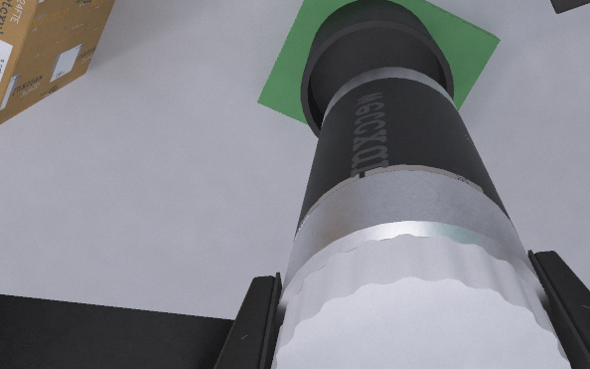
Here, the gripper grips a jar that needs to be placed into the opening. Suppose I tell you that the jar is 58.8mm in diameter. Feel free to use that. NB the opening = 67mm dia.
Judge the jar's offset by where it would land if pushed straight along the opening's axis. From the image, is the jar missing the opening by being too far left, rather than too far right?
No
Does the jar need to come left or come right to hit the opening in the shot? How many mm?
Left, 3 mm
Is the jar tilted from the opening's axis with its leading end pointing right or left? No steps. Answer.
Right
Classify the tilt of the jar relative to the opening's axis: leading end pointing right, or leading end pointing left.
Right
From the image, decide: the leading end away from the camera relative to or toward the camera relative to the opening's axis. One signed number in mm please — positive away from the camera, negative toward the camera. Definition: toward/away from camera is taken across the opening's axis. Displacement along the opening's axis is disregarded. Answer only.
7
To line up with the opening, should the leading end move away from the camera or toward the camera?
Toward
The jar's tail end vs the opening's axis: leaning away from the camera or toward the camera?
Toward
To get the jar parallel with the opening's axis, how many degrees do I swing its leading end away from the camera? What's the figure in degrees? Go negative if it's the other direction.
-2
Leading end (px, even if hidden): (390, 131)
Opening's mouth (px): (377, 95)
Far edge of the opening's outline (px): (388, 157)
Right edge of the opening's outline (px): (446, 83)
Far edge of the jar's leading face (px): (400, 187)
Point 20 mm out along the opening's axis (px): (379, 111)
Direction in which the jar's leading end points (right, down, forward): [0.03, -0.28, 0.96]
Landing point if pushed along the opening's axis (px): (386, 107)
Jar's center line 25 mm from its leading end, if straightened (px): (396, 159)
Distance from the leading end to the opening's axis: 8 mm
